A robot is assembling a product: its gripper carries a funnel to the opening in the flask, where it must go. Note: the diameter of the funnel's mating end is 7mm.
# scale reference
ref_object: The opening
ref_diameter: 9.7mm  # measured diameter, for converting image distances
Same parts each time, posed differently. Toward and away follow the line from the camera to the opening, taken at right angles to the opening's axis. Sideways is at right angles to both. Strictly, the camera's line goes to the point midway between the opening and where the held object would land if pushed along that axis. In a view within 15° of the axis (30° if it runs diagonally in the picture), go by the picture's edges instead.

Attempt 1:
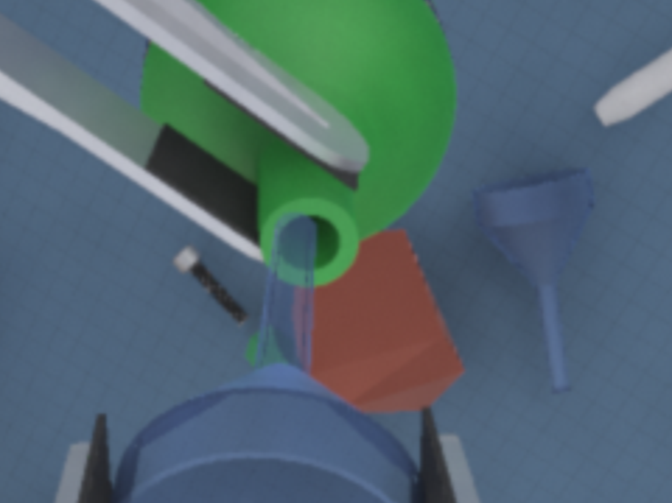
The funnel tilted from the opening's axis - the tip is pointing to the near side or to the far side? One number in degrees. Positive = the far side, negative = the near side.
-6
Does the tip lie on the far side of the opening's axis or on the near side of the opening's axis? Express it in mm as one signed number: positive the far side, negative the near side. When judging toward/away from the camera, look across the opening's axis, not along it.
-12.2
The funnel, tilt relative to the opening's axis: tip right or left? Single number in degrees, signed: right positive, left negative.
5
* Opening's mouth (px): (309, 243)
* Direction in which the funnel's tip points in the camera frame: [0.06, -0.71, 0.70]
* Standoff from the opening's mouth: 18.5 mm

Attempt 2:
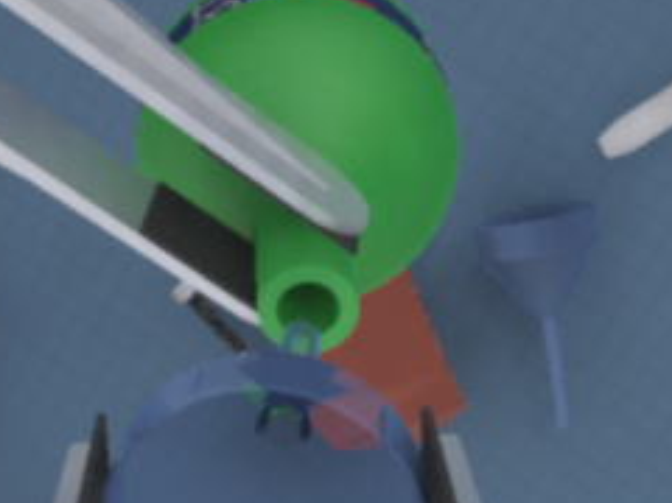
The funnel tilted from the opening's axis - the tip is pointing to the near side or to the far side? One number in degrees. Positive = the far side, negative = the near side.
13
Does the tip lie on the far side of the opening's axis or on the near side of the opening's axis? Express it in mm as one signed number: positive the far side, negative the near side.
0.3
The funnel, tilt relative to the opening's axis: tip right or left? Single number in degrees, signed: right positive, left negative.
5
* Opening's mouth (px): (308, 310)
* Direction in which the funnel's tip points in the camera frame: [0.08, -0.44, 0.90]
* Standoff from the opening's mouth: 7.4 mm

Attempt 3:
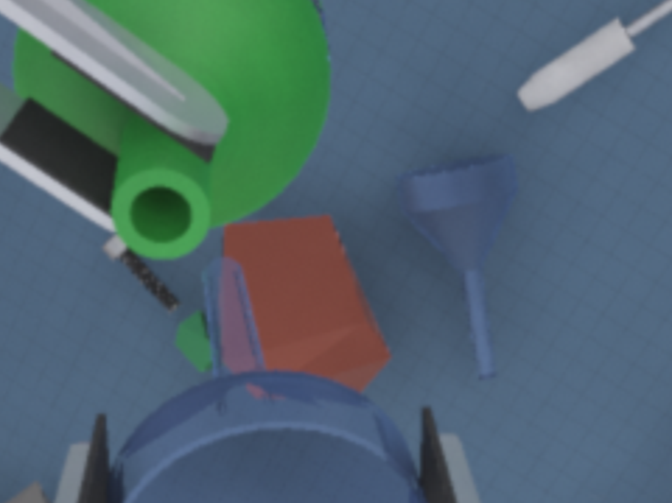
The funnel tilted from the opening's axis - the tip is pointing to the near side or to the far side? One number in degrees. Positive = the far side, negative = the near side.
2
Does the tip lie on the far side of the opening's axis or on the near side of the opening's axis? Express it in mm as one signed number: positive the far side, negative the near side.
-1.7
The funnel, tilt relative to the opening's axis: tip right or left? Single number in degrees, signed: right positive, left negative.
-5
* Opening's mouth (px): (160, 215)
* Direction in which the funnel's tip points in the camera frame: [-0.11, -0.60, 0.79]
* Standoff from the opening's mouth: 20.6 mm

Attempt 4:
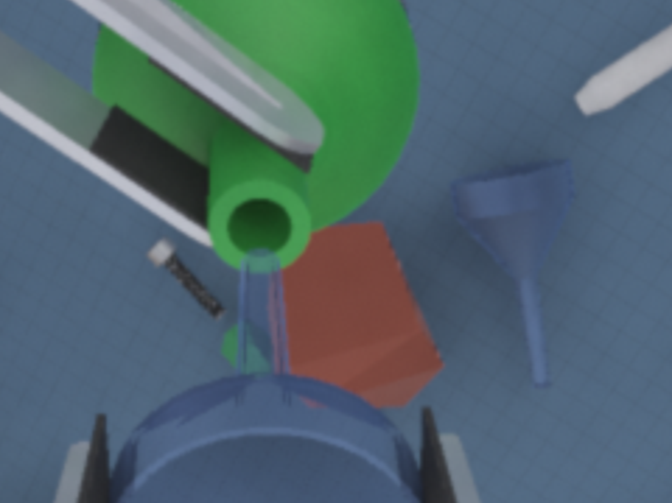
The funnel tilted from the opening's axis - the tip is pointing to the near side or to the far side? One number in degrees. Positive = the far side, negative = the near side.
0
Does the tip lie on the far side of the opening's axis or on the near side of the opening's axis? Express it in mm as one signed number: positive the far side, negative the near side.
0.0
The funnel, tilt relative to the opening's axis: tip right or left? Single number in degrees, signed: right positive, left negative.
0
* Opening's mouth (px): (259, 227)
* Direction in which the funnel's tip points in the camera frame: [-0.02, -0.62, 0.78]
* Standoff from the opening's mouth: 11.6 mm

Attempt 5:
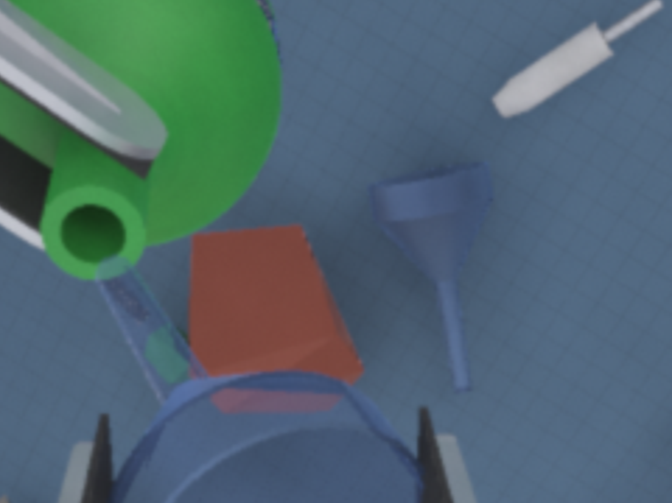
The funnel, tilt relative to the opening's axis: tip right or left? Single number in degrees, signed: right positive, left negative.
-20
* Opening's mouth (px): (93, 234)
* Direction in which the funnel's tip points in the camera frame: [-0.37, -0.59, 0.72]
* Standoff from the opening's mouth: 11.7 mm

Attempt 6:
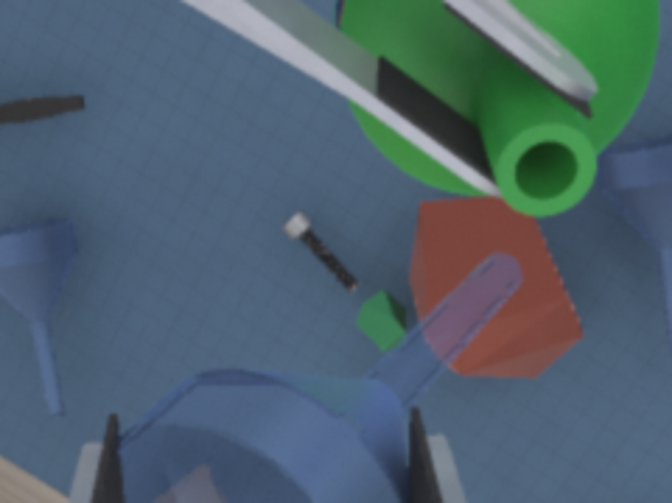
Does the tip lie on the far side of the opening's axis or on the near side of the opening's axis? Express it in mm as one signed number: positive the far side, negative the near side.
-4.4
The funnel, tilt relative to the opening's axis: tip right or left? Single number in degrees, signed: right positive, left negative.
34
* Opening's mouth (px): (546, 170)
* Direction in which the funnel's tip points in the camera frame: [0.55, -0.58, 0.60]
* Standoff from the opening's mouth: 31.5 mm

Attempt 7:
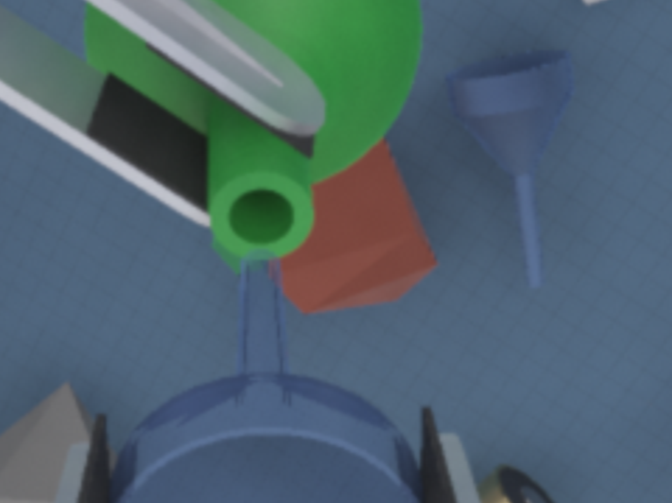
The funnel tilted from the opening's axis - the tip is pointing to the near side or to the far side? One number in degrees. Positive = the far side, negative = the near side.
7
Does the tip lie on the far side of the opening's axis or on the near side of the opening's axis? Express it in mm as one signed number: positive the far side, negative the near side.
1.6
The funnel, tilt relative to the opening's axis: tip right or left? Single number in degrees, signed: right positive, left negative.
0
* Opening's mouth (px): (261, 217)
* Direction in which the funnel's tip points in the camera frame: [-0.02, -0.62, 0.78]
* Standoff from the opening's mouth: 9.7 mm
